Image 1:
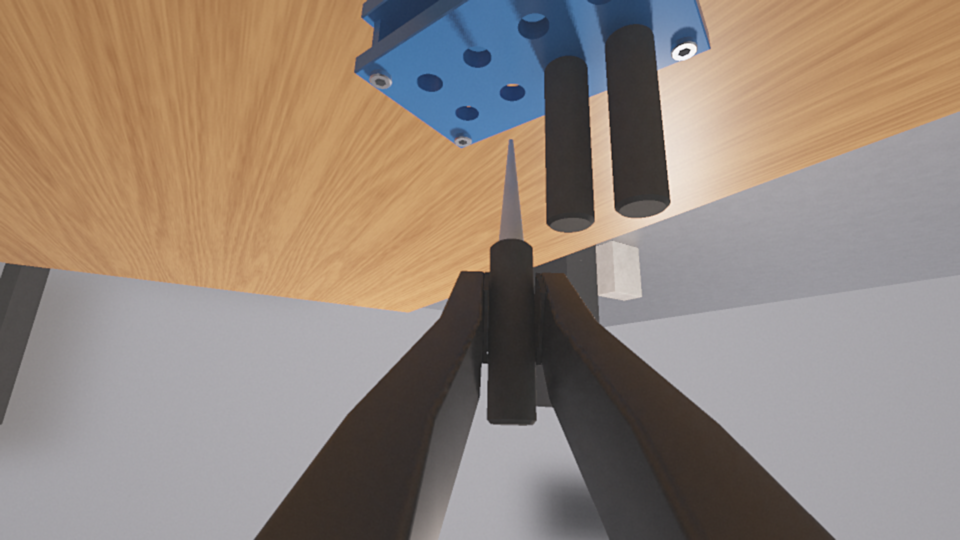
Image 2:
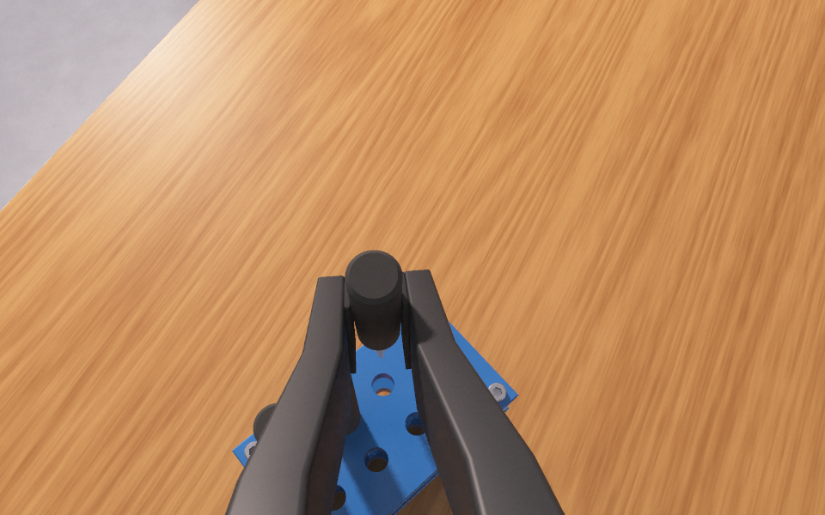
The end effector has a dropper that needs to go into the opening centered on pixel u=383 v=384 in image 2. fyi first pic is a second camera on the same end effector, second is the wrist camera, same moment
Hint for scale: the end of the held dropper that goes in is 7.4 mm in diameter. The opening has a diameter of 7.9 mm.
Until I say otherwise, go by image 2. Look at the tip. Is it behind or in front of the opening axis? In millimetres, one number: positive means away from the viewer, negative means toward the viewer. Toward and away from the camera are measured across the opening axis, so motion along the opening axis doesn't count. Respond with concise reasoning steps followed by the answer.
Image 2: tip at (381, 355), opening at (383, 384)
Image 1: tip at (511, 140), opening at (512, 92)
Let g be the gap along the axis, d the offset away from image 2's camera, and s the offset to the right in image 2
s ≈ 0.0 mm
In image 2 it looks 9.3 mm out along the axis: 0.25 g + 0.97 d = 9.3
In image 1 it looks 13.7 mm out along the axis: 0.79 g + 0.62 d - 0.03 s = 13.7
Solving: g = 12.3 mm, d = 6.4 mm
Final answer: 6.4
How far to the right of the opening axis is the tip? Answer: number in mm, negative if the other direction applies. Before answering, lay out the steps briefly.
Tip at (381, 355), opening at (383, 384)
Gap along the axis ≈ 12.4 mm
Pushed straight in, it lands at (381, 366)
Its miss has a component of 0.1 px to the left
Scale that way ≈ 2.88 px/mm
Offset = 0.1 / 2.88 = 0.0 mm
Final answer: 0.0
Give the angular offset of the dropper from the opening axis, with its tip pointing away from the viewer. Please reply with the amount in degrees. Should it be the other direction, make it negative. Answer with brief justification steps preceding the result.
Tip at (381, 355)
50 mm back along its center line: (377, 316)
If it were straight, that would be at (377, 298)
The difference has a component of 18.2 px toward the viewer
At about 3.6 px/mm, that's 18.2 / 3.6 = 5.1 mm
Its rear end leans asin(5.1 / 50) = 6° that way, so its tip points away from the viewer
Final answer: 6
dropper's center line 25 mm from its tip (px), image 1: (511, 211)
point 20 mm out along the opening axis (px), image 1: (511, 151)
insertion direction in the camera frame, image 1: [0.03, -0.96, 0.27]
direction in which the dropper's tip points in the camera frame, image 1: [0.02, -0.93, 0.37]
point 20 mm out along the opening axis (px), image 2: (381, 368)
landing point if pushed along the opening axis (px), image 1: (511, 106)
